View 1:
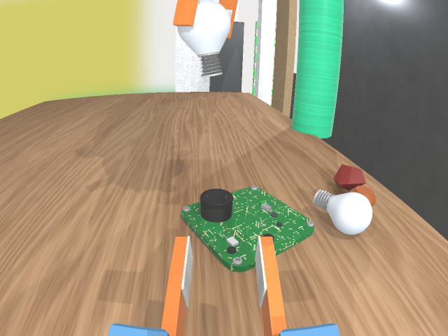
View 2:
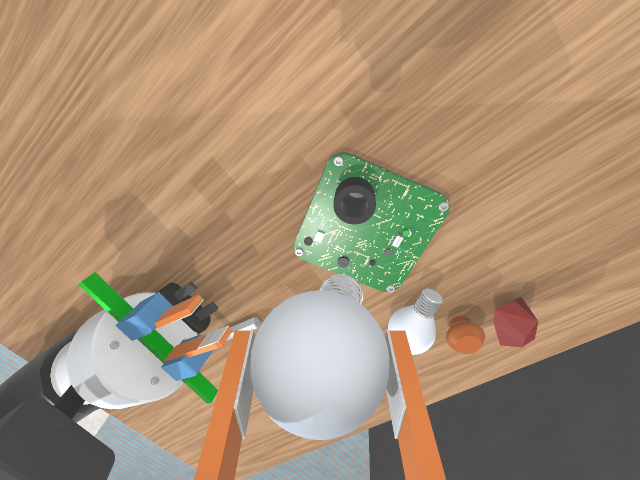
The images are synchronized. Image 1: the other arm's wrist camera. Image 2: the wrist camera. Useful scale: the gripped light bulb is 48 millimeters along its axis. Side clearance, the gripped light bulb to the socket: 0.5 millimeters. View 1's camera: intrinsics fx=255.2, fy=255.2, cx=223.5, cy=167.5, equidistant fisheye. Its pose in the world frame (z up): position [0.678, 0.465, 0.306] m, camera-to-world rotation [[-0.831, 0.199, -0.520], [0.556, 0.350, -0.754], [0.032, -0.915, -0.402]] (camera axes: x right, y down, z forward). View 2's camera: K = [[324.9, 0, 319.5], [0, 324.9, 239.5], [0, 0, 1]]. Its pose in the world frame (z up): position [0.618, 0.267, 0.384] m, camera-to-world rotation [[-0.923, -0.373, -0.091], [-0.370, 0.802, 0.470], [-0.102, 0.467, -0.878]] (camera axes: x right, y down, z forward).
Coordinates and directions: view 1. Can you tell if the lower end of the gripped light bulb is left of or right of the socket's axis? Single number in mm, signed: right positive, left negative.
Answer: -4.8
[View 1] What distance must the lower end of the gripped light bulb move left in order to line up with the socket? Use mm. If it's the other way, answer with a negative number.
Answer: -4.8
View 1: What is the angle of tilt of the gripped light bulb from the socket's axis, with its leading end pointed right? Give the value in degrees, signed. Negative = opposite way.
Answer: +10
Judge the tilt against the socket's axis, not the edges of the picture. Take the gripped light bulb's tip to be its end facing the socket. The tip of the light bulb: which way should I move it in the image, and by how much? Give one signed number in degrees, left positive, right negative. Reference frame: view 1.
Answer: 10°
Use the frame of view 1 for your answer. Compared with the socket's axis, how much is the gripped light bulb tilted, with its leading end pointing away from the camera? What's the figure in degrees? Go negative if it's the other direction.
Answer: +1
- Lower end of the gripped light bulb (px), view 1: (211, 75)
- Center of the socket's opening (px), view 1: (216, 196)
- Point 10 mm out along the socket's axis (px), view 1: (216, 183)
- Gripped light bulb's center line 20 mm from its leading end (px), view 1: (206, 43)
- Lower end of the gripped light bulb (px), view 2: (341, 292)
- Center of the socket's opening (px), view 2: (354, 205)
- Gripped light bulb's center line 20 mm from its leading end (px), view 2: (330, 328)
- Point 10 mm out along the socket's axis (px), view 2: (354, 212)
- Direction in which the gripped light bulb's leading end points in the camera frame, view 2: [0.22, -0.34, 0.91]
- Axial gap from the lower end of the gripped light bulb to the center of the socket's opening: 84.4 mm
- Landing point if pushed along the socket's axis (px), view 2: (348, 199)
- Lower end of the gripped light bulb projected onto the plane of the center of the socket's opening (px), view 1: (210, 196)
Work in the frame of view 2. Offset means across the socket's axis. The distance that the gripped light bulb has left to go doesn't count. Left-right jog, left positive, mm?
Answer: -3.5 mm
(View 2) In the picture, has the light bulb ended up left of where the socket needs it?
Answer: Yes
